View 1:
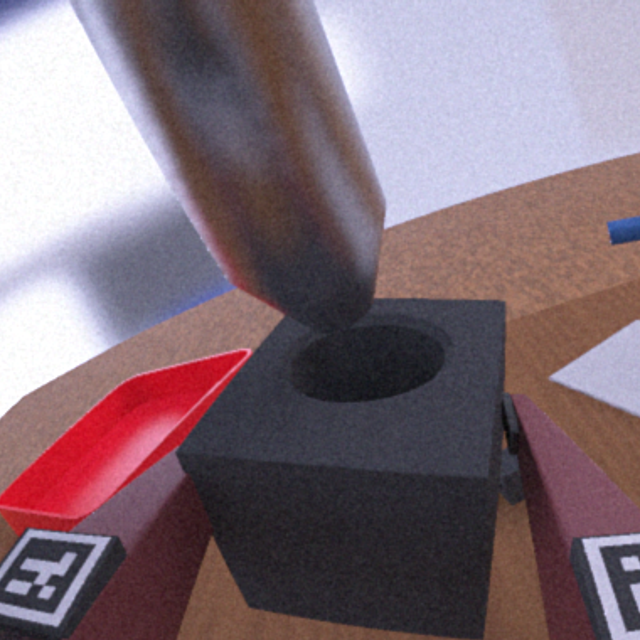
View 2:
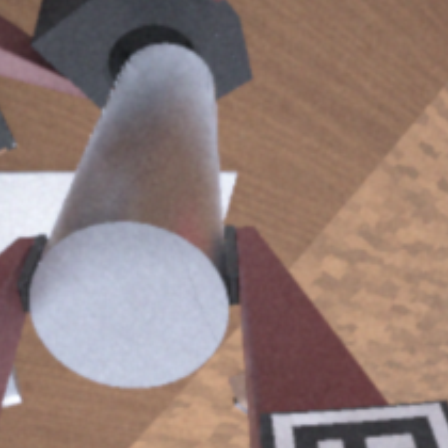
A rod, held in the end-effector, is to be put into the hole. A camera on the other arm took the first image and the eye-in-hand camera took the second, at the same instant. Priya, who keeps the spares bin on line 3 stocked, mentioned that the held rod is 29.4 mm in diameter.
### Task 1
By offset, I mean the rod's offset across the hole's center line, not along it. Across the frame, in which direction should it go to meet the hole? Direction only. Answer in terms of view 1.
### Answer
right

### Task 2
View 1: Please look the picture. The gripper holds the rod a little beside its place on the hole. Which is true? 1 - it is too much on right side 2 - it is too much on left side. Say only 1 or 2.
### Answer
2

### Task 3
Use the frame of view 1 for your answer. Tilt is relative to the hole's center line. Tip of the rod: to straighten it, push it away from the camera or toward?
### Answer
Toward

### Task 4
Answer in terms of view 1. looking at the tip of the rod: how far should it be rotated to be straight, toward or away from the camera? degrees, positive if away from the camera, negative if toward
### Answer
-14.6°

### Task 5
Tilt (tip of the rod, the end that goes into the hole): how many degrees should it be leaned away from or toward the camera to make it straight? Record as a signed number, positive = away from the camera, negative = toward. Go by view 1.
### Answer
-14.6°

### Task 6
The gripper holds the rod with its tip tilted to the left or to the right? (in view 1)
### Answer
The tip is tilted to the right.

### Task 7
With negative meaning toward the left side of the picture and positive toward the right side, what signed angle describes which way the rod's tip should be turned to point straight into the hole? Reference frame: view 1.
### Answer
-14.2°

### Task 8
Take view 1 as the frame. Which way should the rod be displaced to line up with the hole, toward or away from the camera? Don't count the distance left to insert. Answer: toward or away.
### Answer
toward

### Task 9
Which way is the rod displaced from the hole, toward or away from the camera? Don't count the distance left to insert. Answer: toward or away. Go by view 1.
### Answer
away
